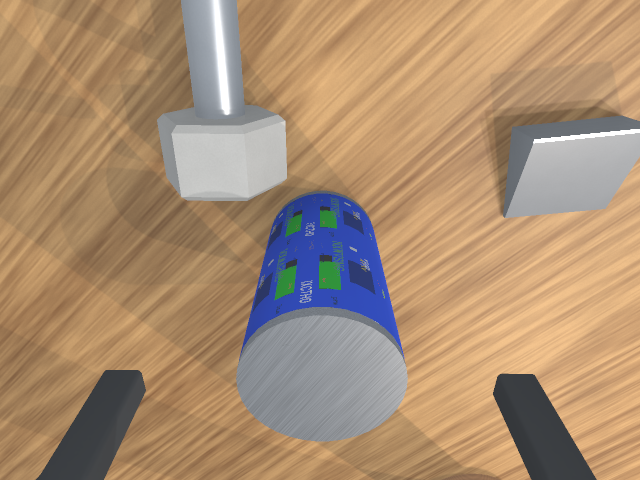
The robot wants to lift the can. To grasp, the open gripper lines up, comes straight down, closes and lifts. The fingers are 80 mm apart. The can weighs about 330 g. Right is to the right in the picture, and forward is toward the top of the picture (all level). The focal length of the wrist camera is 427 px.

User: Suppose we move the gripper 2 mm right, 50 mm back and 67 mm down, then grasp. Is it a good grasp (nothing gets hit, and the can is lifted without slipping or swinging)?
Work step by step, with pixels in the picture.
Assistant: Open fingertips: (230, 347) and (420, 349)
Their height above the table: 104 mm
Way in: clear.
The fingers overlap it by 18 mm from their tips.
Width at the pads: 65 mm
Once gripped, the pads press on it head-on.
Weight: about 330 g
Center of mass: (322, 293), 2 mm horizontally from the middle of where it's gripped
The pads can hold that.
Answer: Yes.

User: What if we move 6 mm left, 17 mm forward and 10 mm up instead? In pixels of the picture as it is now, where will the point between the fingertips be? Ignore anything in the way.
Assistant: (287, 358)

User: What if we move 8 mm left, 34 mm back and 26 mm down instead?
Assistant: (296, 398)

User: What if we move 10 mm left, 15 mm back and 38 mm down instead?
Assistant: (288, 326)

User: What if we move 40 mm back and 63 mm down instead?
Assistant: (320, 335)

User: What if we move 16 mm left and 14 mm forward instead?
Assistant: (243, 332)

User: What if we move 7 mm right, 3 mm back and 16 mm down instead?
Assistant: (347, 345)
